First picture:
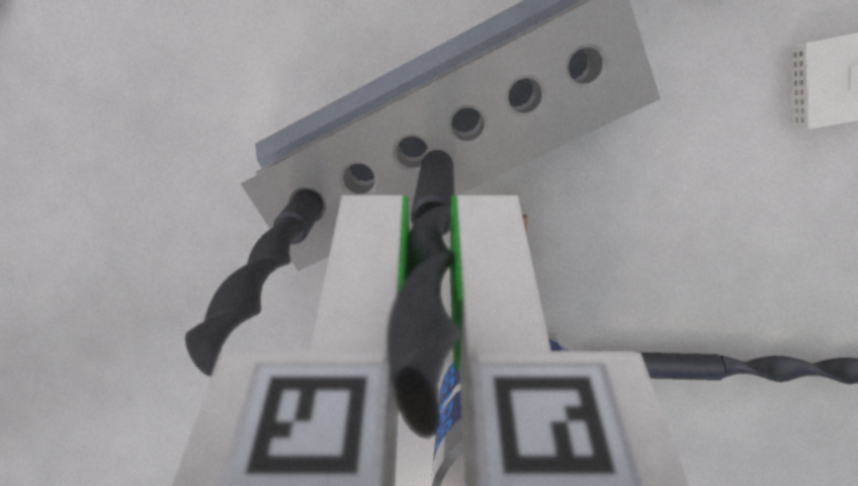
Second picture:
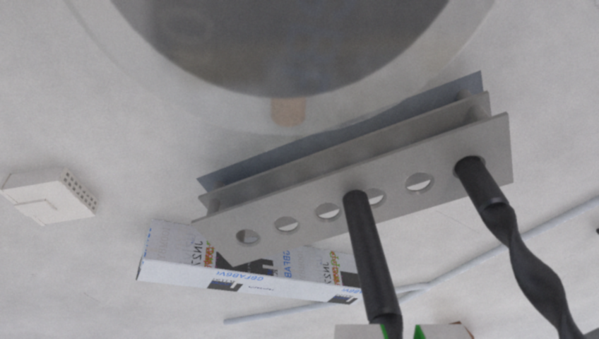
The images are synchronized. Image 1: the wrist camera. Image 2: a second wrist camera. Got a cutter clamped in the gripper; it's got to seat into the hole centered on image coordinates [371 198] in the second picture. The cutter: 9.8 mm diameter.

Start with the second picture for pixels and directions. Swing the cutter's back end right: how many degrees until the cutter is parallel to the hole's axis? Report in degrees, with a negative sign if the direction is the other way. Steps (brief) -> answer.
Leading end at (354, 197)
30 mm back along its center line: (371, 262)
If it were straight, that would be at (367, 262)
The difference has a component of 3.0 px right
At about 3.14 px/mm, that's 3.0 / 3.14 = 1.0 mm
Its back end leans asin(1.0 / 30) = 2° that way, so its leading end points left
Answer: -2
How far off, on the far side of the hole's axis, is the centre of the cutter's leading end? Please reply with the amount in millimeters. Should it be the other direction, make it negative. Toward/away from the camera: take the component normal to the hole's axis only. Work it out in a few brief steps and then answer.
The second picture: leading end at (354, 197), hole at (371, 198)
The first picture: leading end at (437, 165), hole at (412, 153)
Let g be the gap along the axis, d the offset away from the second picture's camera, and s the offset to the right in the second picture
s ≈ -6.4 mm
In the second picture it looks -2.0 mm out along the axis: 0.72 g + 0.69 d + 0.02 s = -2.0
In the first picture it looks 2.4 mm out along the axis: 0.21 g - 0.87 d + 0.44 s = 2.4
Solving: g = 2.6 mm, d = -5.4 mm
Answer: -5.4
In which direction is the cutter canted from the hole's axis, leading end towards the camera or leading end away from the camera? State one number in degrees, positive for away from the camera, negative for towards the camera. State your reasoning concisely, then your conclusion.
If it were straight, the cutter would be seen about 45° from end-on
It's seen about 46° from end-on
Its back end leans 46 - 45 = 1° away from the camera, so its leading end points towards the camera
Answer: -1
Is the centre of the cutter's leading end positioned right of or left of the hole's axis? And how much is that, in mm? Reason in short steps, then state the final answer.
Leading end at (354, 197), hole at (371, 198)
Gap along the axis ≈ 2.5 mm
Pushed straight in, it lands at (353, 192)
Its miss has a component of 16.3 px left
Scale that way ≈ 2.57 px/mm
Offset = 16.3 / 2.57 = 6.3 mm
Answer: left, 6.3 mm
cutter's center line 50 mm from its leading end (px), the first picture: (432, 219)
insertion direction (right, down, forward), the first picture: [0.00, -0.38, 0.93]
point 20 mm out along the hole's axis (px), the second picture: (381, 238)
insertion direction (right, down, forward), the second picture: [-0.03, -0.64, 0.77]
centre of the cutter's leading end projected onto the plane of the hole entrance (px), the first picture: (437, 163)
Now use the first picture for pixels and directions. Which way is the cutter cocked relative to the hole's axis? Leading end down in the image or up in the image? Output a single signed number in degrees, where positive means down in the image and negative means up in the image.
0
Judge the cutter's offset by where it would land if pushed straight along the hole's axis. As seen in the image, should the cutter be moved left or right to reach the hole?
Left
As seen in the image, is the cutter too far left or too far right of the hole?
Too far right
